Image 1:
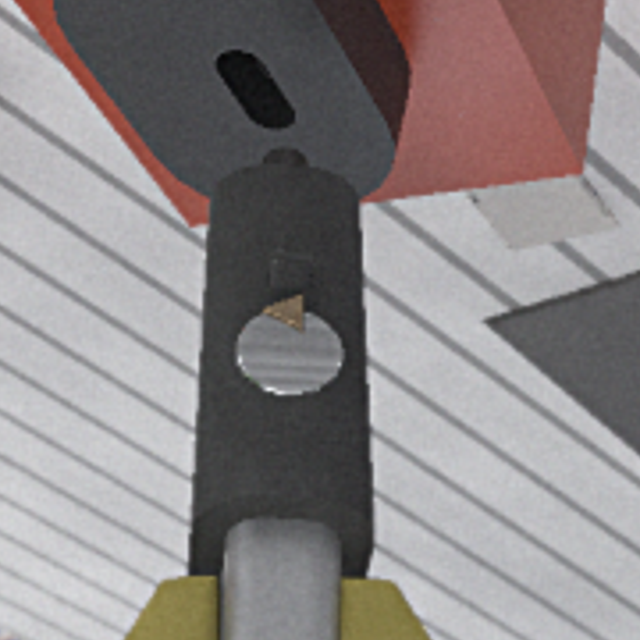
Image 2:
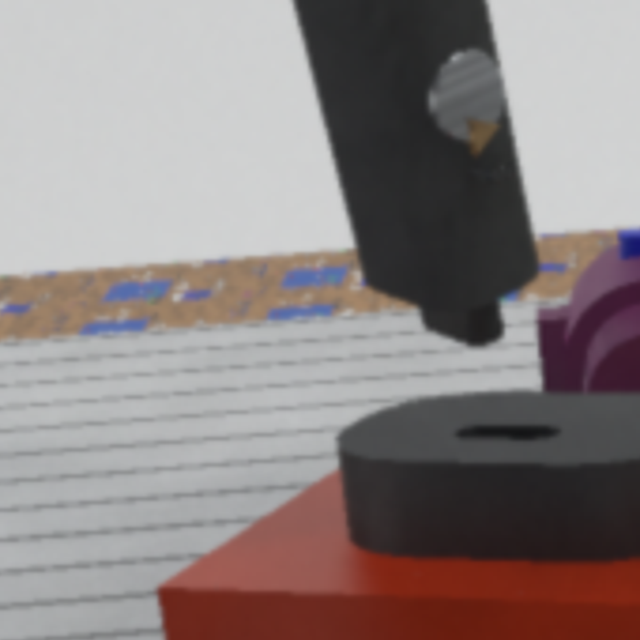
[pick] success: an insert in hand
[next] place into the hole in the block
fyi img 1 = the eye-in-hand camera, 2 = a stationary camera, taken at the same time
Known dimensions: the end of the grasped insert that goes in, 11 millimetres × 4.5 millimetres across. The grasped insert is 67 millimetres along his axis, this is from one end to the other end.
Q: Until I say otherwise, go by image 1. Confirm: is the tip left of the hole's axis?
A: No

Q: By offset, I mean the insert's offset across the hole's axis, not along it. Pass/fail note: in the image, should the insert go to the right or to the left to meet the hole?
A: To the left

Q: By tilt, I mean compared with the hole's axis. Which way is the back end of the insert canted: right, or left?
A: It's canted right.

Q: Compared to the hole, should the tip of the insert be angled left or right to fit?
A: Right.

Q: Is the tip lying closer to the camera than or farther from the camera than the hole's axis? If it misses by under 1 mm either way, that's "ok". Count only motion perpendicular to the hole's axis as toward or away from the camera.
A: Closer

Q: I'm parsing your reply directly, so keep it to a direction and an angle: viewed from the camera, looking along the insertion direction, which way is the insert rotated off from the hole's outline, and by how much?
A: clockwise 30.2°

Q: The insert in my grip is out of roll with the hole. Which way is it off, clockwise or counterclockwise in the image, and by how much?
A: Clockwise, by 30.2°.

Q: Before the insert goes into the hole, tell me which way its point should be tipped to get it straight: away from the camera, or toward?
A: Toward

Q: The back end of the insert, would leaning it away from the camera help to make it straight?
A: Yes

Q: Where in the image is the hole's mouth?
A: (255, 90)

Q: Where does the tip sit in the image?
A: (282, 186)

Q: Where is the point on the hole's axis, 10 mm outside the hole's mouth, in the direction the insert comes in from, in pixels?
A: (233, 167)

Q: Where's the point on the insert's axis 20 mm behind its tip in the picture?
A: (280, 355)

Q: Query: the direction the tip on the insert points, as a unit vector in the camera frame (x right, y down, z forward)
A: [0.01, -0.75, 0.66]

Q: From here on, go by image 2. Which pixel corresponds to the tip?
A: (464, 330)

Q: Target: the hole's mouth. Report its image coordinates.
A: (507, 432)

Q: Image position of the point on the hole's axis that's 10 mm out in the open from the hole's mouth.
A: (497, 338)

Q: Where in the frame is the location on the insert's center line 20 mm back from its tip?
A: (422, 145)

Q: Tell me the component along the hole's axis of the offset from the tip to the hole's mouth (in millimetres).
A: 12

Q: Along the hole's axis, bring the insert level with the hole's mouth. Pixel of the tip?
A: (477, 445)

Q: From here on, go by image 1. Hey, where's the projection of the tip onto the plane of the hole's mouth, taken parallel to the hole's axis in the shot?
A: (307, 91)

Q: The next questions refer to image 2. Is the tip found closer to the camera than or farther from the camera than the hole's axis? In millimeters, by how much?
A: 4 mm closer

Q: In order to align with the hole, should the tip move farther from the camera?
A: Yes
